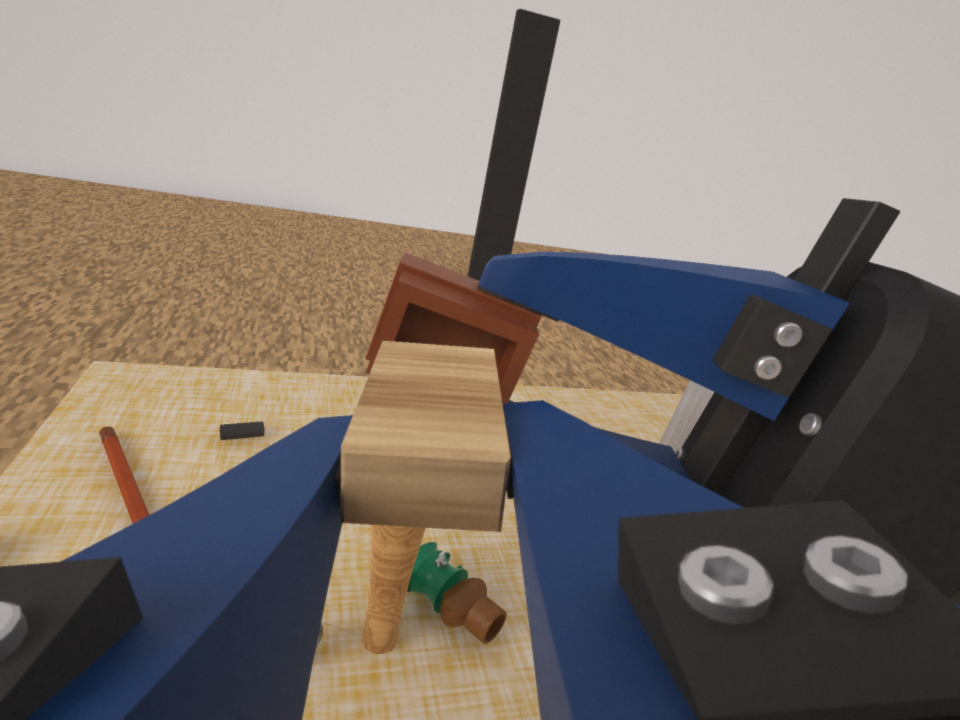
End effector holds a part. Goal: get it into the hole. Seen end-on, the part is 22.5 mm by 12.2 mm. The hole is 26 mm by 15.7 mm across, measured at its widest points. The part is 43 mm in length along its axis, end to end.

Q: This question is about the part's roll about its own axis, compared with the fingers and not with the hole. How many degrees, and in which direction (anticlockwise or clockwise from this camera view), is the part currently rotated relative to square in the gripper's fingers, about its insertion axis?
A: 9°, clockwise
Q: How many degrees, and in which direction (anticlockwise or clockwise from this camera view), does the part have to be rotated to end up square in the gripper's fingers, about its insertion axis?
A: 9°, anticlockwise
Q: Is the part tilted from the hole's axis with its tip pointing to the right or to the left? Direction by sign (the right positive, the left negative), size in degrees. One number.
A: 0
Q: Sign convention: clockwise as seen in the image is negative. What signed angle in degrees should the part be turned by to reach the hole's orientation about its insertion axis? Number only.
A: -17
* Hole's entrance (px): [451, 353]
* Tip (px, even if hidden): [436, 371]
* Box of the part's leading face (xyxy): [384, 342, 490, 399]
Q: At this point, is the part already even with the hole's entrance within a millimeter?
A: No
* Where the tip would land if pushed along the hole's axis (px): [438, 353]
